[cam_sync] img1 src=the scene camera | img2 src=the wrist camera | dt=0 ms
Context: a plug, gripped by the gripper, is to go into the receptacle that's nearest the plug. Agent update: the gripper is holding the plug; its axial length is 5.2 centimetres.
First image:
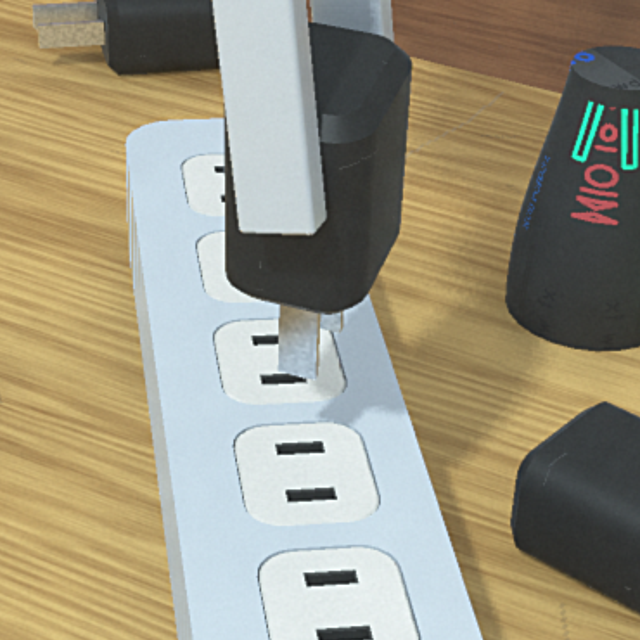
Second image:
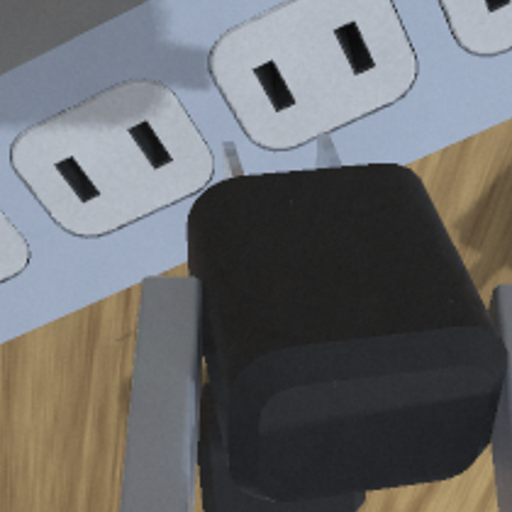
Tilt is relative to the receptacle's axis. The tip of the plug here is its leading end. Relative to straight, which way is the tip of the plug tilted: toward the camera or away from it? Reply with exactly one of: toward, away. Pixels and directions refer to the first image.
away
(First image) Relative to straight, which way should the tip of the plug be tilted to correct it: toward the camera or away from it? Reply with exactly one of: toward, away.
toward
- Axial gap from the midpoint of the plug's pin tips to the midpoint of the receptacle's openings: 18.6 mm
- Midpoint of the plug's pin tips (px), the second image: (274, 156)
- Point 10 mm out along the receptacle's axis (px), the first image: (307, 421)
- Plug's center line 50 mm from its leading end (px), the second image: (368, 420)
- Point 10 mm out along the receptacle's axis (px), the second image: (322, 105)
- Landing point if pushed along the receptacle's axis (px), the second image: (263, 83)
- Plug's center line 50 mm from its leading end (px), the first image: (320, 80)
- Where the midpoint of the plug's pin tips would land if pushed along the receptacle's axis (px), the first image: (306, 443)
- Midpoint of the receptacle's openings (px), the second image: (314, 67)
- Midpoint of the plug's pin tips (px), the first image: (310, 350)
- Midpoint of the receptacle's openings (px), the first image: (305, 471)
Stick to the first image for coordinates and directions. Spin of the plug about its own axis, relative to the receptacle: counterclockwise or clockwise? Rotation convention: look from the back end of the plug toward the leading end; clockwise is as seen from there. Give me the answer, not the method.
Clockwise
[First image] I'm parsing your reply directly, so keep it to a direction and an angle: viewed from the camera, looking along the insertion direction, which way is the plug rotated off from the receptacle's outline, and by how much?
clockwise 27°
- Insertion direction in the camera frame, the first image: [-0.03, 0.81, 0.58]
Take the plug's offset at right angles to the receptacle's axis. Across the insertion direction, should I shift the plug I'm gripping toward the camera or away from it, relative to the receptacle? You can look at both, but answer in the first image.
I should shift it toward the camera.
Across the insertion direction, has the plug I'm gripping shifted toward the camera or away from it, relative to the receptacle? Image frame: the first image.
It has shifted away from the camera.
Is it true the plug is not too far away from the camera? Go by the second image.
No
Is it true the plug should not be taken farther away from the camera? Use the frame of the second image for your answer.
Yes
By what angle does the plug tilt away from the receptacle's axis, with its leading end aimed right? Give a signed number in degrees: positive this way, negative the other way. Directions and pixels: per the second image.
-6
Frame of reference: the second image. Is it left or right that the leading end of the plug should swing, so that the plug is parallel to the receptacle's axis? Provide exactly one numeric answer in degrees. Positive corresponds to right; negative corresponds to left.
6
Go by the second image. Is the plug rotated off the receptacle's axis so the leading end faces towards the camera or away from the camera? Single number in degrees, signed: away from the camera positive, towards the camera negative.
0
